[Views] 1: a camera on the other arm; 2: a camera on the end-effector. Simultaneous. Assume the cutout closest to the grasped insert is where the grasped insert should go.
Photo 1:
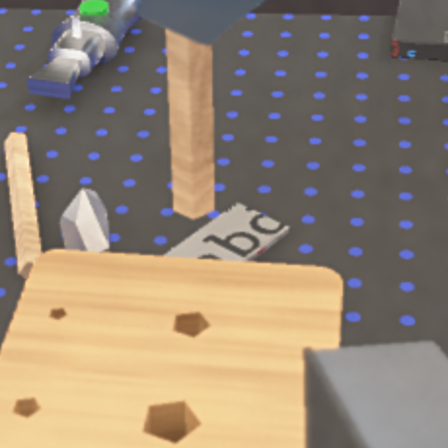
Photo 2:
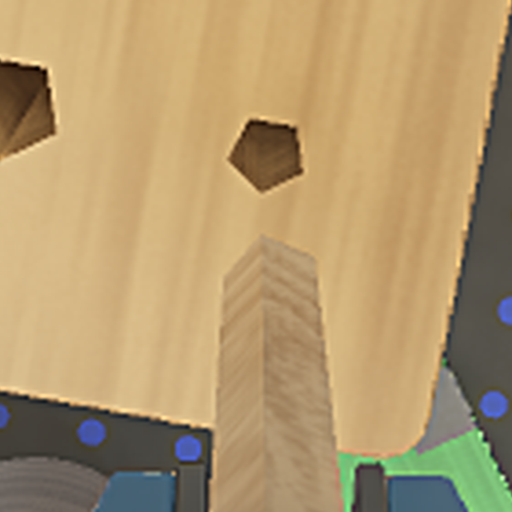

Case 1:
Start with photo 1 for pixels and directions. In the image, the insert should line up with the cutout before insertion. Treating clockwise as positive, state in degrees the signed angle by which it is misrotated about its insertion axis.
+13°

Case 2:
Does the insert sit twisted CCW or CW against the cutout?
It sits twisted 13° CW.

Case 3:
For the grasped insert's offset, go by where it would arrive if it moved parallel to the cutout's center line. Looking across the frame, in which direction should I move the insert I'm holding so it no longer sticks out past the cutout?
To the left.
